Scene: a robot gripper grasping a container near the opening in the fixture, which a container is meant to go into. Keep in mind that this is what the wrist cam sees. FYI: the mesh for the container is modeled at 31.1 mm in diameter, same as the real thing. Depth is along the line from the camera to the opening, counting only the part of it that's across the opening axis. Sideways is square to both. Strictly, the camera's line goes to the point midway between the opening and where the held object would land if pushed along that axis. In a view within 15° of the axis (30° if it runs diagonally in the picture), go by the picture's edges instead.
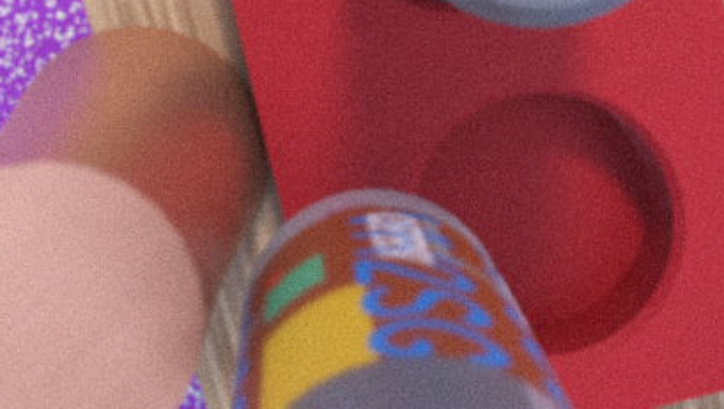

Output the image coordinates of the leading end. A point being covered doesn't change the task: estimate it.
[372, 315]
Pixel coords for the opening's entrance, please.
[544, 226]
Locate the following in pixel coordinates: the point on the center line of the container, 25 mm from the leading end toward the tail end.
[390, 402]
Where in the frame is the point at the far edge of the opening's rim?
[601, 346]
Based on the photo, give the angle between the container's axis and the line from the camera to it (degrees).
19.4°
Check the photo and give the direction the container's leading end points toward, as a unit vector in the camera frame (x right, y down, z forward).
[0.00, 0.00, 1.00]
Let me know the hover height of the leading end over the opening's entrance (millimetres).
19.1 mm
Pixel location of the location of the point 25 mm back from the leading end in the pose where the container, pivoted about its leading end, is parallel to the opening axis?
[390, 402]
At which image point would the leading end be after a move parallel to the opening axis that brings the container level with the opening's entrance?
[362, 266]
